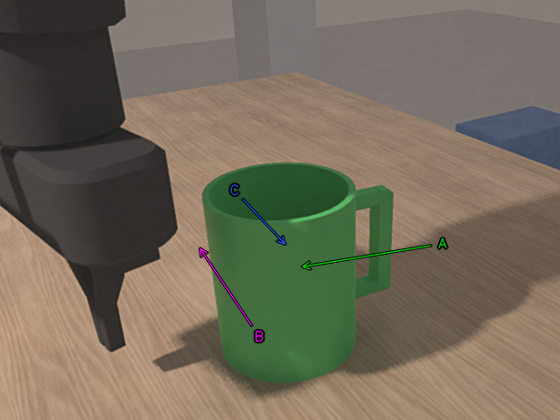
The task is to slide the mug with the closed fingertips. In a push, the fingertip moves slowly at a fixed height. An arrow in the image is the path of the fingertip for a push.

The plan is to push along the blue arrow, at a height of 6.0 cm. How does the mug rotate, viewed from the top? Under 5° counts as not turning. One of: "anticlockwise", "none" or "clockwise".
none
